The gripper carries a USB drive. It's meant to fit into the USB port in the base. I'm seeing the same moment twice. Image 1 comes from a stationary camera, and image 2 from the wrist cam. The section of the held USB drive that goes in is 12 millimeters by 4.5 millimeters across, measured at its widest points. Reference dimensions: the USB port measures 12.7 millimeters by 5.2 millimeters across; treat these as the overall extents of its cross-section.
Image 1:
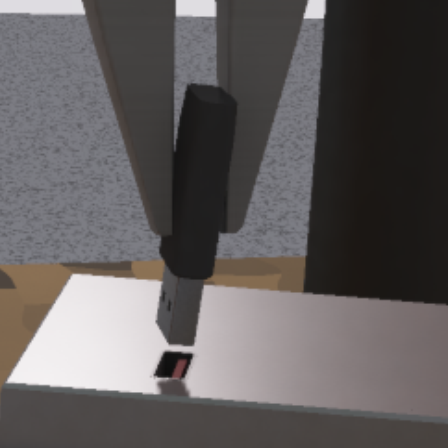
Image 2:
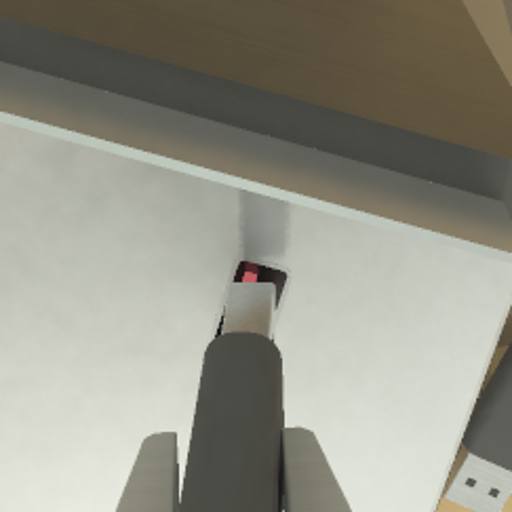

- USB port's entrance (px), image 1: (173, 365)
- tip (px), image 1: (174, 334)
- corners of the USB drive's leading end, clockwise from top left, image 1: (155, 323), (181, 324), (194, 346), (167, 345)
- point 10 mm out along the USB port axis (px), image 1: (178, 308)
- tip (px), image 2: (253, 335)
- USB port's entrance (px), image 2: (246, 319)
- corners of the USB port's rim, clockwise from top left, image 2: (240, 258), (288, 272), (253, 379), (205, 366)
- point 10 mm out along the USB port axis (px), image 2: (248, 374)
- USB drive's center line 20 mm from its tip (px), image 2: (239, 469)
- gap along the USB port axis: 6.0 mm
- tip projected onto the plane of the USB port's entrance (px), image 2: (252, 304)
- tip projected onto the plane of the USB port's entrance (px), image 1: (171, 368)
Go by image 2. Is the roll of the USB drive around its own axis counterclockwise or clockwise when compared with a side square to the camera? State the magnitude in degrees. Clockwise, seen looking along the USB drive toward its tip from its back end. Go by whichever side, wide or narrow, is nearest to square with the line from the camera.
counterclockwise, 7°
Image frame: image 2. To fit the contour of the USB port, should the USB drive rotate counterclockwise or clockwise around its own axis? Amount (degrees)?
clockwise, 18°
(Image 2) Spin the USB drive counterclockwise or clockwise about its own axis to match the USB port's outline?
clockwise
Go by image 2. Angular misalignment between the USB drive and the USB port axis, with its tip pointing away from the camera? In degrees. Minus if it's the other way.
-2
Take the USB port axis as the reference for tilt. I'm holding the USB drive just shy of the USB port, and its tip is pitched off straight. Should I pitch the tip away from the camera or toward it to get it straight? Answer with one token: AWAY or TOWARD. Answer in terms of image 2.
AWAY
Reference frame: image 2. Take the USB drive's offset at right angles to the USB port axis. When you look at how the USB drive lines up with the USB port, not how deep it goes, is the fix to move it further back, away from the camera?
Yes
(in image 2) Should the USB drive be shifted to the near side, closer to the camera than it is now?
No
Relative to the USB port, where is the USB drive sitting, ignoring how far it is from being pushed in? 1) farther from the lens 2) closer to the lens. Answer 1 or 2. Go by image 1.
2
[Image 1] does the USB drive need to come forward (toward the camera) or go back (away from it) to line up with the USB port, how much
back, 1.8 mm
